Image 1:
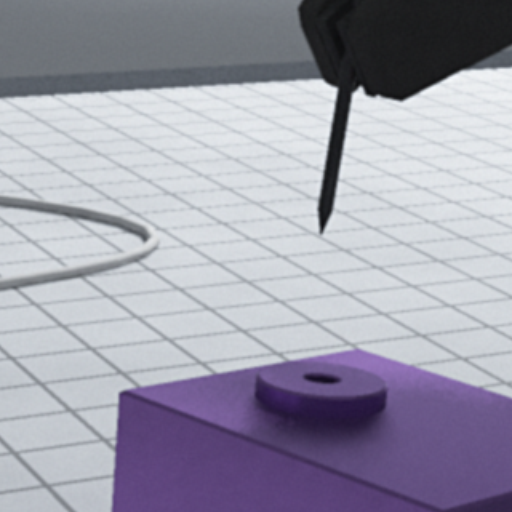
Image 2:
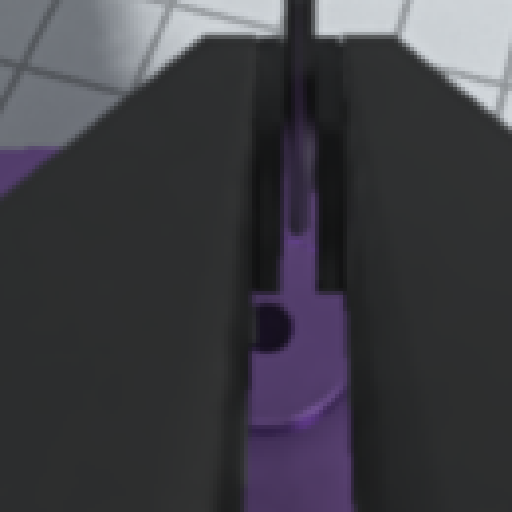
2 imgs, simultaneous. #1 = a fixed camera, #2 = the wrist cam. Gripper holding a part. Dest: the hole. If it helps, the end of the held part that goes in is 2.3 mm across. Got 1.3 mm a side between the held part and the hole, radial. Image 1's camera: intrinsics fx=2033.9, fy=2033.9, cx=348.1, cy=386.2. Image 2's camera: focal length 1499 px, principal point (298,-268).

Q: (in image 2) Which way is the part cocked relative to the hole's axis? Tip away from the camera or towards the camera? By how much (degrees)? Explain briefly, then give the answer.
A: If it were straight, the part would be seen about 25° from end-on
It's seen about 19° from end-on
Its tail end leans 25 - 19 = 6° towards the camera, so its tip points away from the camera
Final answer: away, 6 degrees
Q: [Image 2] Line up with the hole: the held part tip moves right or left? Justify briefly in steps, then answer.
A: Tip at (298,235), hole at (266,325)
Gap along the axis ≈ 19.9 mm
Pushed straight in, it lands at (298,328)
Its miss has a component of 31.0 px right
Scale that way ≈ 10.27 px/mm
Offset = 31.0 / 10.27 = 3.0 mm
Final answer: left
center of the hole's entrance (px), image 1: (322,378)
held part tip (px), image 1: (320,234)
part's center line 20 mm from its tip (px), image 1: (345,91)
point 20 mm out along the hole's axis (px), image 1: (334,238)
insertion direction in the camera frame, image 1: [-0.09, 0.96, 0.26]
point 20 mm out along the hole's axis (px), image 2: (263,232)
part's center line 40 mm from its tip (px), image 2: (299,31)
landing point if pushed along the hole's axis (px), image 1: (308,372)
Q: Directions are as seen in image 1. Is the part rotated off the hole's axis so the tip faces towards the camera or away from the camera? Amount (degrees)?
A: towards, 5 degrees
